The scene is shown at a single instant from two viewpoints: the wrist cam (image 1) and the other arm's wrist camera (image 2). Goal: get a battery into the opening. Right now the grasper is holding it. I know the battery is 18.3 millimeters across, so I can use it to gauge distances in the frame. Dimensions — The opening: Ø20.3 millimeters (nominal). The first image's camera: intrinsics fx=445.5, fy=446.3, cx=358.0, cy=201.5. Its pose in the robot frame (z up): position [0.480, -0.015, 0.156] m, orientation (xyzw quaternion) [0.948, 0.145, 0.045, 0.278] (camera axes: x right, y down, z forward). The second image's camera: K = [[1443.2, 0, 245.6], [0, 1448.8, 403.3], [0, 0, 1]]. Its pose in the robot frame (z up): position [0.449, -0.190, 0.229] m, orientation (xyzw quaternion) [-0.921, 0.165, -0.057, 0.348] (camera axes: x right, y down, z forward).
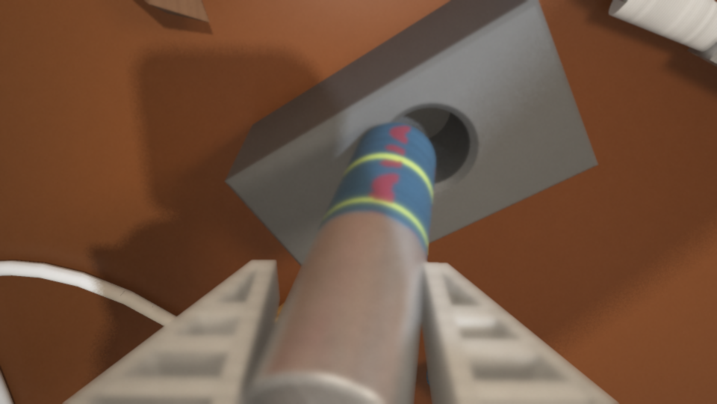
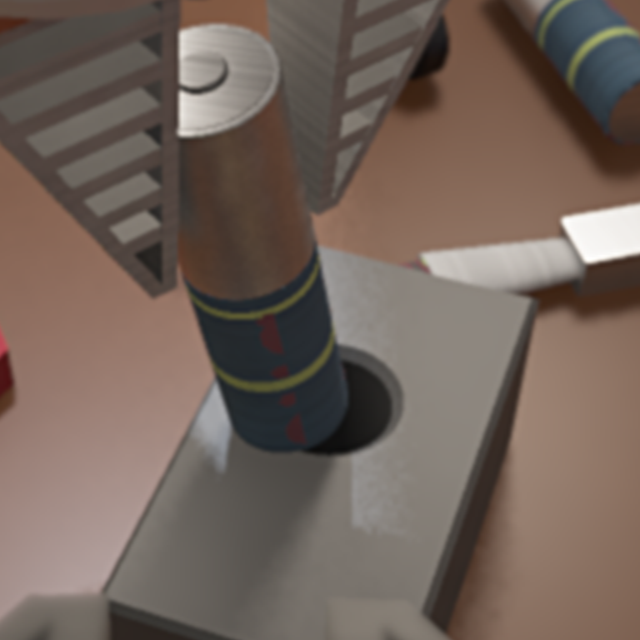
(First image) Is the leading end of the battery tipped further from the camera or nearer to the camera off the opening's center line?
Further
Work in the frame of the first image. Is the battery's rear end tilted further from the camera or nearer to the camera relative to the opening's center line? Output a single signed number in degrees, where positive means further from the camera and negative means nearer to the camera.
-4
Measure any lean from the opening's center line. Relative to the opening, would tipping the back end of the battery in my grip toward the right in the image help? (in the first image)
Yes
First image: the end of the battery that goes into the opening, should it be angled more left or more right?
left
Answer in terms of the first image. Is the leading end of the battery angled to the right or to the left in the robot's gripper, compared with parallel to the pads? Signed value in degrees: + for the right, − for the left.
11
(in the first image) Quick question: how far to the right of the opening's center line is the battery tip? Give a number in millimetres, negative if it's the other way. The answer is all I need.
-7.7
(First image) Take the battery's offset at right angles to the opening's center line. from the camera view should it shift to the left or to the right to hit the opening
to the right
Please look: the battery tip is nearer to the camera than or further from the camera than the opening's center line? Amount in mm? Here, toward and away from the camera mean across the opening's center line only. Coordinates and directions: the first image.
Nearer, 2.2 mm
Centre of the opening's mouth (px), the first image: (427,151)
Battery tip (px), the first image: (395,160)
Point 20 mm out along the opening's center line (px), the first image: (441,196)
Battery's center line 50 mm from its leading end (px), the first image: (350,326)
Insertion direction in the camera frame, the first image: [0.00, -0.54, 0.84]
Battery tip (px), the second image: (287,403)
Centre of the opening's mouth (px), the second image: (327,398)
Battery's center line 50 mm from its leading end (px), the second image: (225,169)
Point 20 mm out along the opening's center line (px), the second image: (332,306)
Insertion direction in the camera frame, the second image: [0.01, 0.66, 0.75]
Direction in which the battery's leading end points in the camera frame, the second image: [0.17, 0.57, 0.80]
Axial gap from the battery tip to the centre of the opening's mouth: 4.4 mm
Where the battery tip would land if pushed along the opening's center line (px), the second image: (287,422)
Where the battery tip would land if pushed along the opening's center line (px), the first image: (393,151)
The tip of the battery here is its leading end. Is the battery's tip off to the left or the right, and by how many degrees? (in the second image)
The right, 9°
